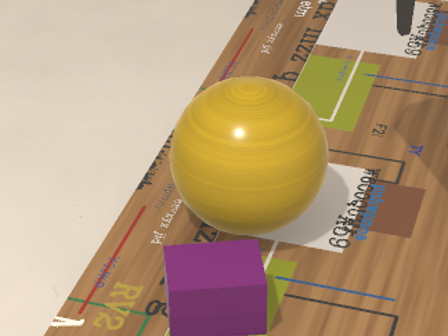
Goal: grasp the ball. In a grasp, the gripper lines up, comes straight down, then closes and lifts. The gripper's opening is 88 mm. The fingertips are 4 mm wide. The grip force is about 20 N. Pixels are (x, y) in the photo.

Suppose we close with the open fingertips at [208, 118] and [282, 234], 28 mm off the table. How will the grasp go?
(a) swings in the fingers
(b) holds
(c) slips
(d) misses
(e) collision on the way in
b
